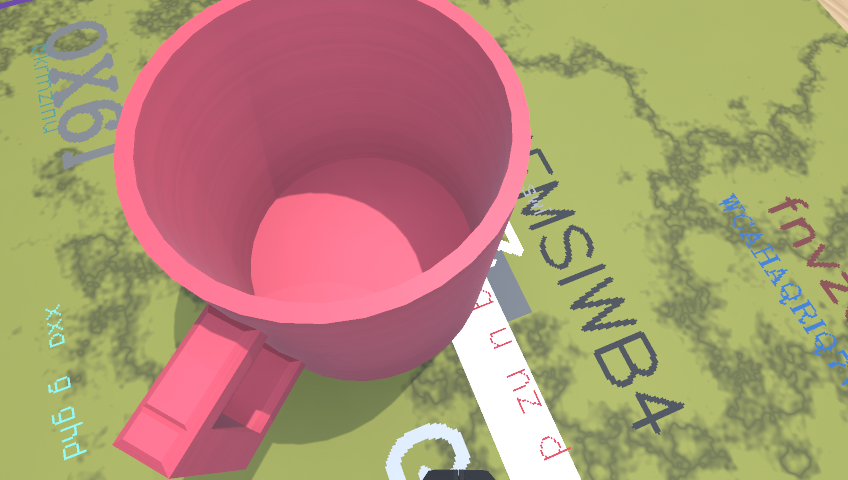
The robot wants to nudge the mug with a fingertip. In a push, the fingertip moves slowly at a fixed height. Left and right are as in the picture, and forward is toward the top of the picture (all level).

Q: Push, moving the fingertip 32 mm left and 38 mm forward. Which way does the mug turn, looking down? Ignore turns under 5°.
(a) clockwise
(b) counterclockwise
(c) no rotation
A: a

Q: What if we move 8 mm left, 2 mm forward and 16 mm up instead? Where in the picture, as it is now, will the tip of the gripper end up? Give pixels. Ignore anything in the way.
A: (426, 468)

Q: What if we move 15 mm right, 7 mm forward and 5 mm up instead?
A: (521, 442)

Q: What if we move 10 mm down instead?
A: (455, 472)
